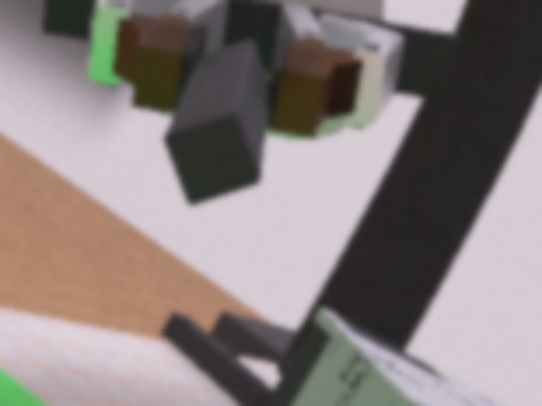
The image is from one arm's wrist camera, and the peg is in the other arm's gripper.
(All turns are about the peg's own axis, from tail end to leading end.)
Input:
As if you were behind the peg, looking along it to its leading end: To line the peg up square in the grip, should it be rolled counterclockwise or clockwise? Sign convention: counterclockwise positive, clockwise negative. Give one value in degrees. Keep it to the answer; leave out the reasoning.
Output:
28

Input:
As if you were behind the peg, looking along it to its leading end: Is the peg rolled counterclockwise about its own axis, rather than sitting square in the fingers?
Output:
no

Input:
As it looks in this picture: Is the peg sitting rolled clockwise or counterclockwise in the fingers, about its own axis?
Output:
counterclockwise

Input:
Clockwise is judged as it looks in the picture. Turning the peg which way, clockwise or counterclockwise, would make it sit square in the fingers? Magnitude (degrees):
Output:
28 degrees clockwise
